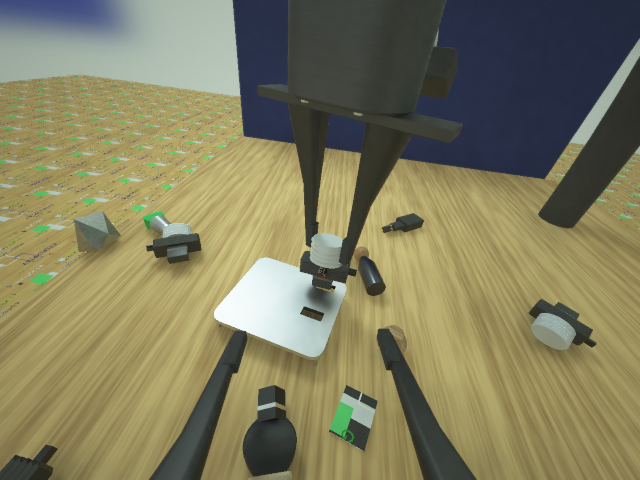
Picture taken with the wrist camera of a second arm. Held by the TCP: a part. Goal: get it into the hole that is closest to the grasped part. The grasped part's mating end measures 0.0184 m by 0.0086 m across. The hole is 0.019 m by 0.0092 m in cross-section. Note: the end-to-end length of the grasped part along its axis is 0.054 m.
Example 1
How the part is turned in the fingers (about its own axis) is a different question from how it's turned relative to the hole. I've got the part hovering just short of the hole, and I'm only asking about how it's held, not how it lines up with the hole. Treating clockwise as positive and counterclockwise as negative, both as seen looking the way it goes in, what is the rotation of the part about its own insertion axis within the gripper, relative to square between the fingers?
-20°
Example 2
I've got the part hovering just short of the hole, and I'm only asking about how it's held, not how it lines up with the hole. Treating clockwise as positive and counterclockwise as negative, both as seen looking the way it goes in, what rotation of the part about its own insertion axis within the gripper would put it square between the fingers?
20°
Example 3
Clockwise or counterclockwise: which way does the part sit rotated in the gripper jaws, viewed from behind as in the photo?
Counterclockwise
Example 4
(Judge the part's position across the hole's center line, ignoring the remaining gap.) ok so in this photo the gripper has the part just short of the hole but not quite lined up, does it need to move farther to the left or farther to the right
farther to the right
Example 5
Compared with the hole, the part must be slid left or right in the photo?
Right
